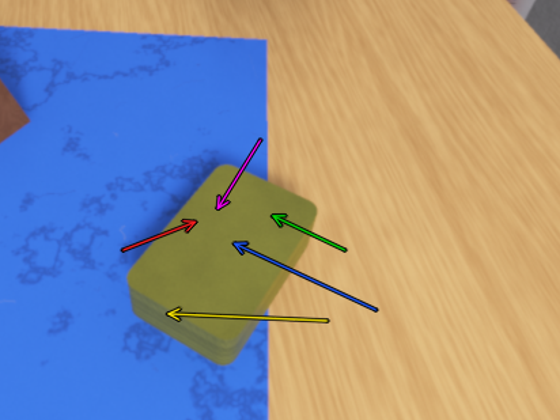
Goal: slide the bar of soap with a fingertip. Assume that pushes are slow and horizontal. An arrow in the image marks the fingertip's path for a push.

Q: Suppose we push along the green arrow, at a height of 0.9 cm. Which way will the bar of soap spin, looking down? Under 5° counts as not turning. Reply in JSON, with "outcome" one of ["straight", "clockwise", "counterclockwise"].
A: {"outcome": "counterclockwise"}
